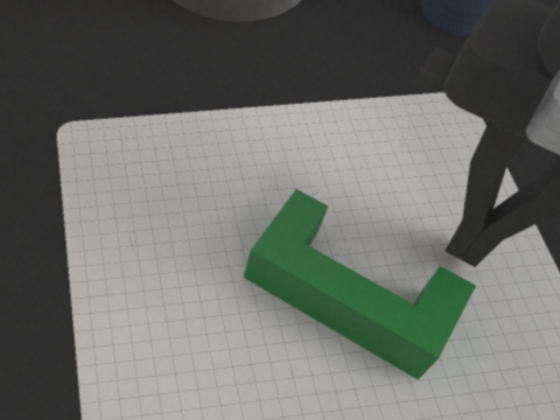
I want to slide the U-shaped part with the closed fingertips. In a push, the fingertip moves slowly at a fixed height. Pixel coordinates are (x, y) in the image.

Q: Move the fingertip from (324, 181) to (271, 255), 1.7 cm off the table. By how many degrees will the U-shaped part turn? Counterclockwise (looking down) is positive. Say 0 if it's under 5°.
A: 35
